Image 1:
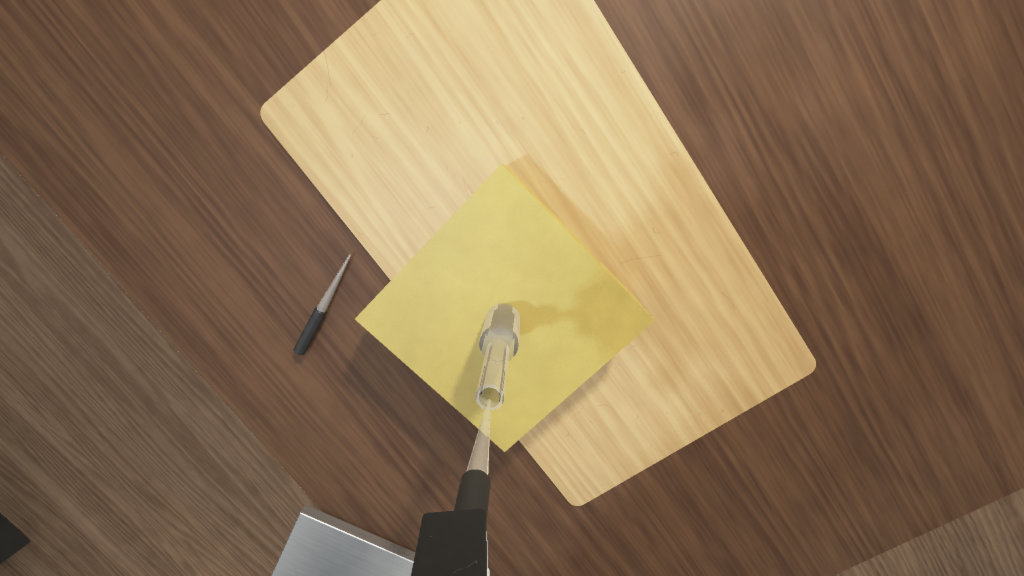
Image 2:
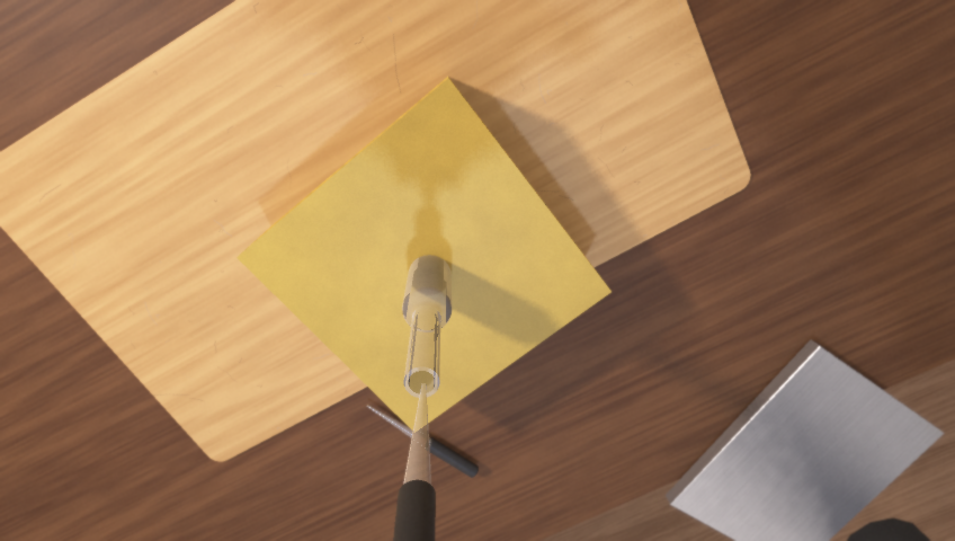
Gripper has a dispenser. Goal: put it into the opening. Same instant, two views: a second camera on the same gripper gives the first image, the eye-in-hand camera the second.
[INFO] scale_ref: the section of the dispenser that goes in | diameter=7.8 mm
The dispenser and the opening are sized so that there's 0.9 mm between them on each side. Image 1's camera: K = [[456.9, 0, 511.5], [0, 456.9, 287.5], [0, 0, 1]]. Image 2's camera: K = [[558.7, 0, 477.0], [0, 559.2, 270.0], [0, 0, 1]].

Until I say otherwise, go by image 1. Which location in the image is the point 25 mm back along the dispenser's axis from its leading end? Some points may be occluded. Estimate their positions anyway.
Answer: (483, 432)
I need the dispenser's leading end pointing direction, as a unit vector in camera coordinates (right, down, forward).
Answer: [0.03, -0.25, 0.97]
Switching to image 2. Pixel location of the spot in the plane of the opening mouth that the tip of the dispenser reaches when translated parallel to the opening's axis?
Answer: (423, 383)
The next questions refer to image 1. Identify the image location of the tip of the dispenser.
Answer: (489, 400)
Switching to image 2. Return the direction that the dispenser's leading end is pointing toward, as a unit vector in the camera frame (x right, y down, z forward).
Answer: [-0.06, -0.34, 0.94]
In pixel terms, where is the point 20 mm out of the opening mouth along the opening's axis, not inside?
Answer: (419, 415)
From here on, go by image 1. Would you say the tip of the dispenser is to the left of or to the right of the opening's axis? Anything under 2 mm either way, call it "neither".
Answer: neither
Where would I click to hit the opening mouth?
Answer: (489, 397)
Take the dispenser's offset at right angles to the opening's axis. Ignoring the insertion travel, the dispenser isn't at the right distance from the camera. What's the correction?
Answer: Bring it closer to the camera.
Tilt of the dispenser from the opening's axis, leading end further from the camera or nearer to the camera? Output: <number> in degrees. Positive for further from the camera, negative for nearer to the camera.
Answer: 0
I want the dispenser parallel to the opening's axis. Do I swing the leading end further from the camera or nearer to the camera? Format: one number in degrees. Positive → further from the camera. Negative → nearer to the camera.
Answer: 0
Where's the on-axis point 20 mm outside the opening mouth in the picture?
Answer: (485, 422)
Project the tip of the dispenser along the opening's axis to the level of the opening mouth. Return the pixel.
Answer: (489, 399)
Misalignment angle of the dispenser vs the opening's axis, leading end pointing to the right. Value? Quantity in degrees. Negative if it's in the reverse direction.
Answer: 0
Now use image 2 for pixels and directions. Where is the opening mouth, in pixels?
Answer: (421, 382)
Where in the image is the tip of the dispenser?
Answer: (423, 385)
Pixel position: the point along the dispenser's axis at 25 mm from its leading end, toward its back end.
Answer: (421, 428)
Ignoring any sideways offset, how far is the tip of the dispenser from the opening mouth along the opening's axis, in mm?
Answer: 1.4 mm
